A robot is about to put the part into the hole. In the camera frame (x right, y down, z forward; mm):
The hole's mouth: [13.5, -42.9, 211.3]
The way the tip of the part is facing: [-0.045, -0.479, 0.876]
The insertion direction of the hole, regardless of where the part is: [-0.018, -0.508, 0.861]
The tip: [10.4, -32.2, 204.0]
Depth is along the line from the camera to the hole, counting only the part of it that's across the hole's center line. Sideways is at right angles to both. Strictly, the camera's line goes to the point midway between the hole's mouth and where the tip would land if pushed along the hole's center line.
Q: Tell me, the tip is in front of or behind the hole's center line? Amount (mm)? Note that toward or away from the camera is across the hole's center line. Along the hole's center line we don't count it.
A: Behind, 4.7 mm
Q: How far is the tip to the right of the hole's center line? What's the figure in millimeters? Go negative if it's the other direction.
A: -4.3
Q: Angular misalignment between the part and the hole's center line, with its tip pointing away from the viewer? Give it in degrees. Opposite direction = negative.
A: 2
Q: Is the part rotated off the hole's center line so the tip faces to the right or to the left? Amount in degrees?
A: Left, 2°
